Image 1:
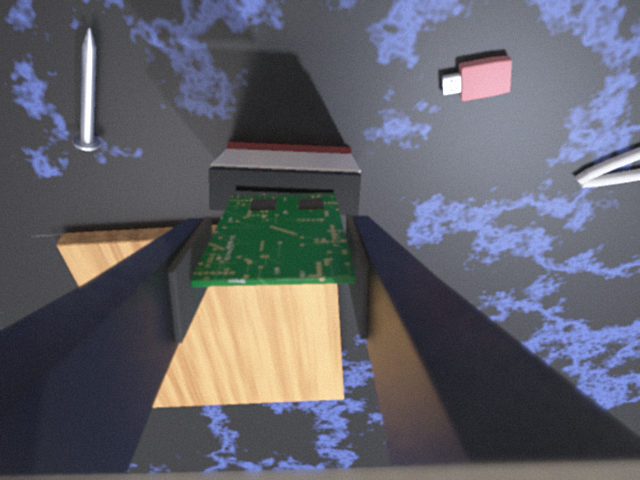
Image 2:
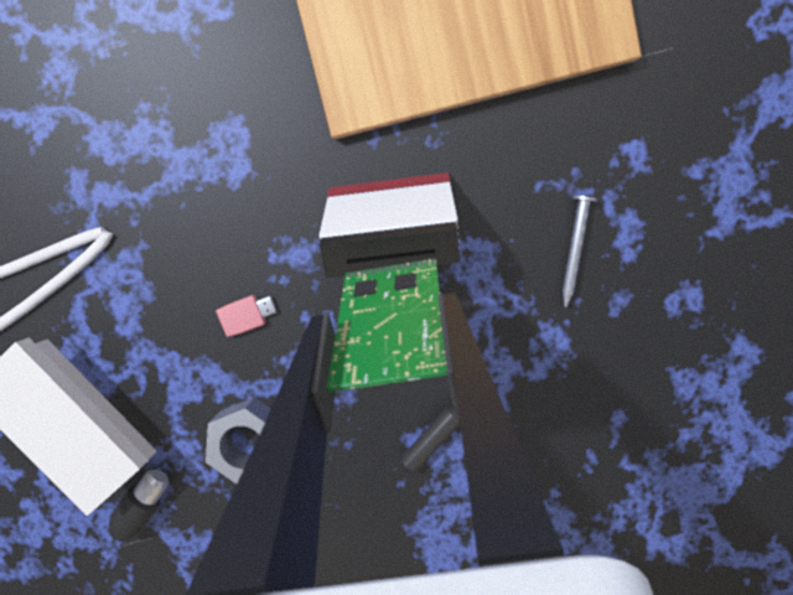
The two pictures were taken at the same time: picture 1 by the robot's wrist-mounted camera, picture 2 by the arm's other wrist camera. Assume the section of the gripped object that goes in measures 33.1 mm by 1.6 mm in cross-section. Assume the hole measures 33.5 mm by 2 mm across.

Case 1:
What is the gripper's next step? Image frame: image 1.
Twist the gripped object 3 deg clockwise, as seen from its rear end. Then push it straight in.
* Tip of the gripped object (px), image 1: x=283, y=195
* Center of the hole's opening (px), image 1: x=284, y=190
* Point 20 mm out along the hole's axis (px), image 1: x=282, y=204
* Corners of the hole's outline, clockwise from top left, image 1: x=235, y=185, x=333, y=189, x=333, y=195, x=235, y=191
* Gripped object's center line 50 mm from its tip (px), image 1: x=277, y=251
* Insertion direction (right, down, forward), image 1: [-0.03, -0.31, 0.95]
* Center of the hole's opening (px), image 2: x=390, y=256
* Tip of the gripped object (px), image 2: x=390, y=267
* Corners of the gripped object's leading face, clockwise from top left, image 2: x=345, y=273, x=435, y=258, x=436, y=262, x=346, y=277
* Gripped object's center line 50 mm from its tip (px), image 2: x=388, y=345
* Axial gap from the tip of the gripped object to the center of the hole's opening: 9 mm
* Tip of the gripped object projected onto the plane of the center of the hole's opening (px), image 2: x=390, y=256
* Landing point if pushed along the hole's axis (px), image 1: x=284, y=190
